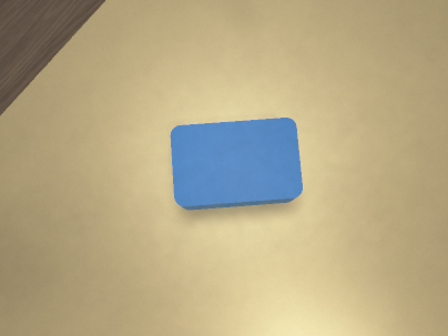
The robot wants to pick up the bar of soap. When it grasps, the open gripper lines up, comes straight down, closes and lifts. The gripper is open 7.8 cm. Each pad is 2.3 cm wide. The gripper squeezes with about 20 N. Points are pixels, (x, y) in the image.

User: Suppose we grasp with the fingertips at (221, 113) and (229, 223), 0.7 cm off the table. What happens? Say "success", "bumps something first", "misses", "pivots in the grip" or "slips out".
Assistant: success
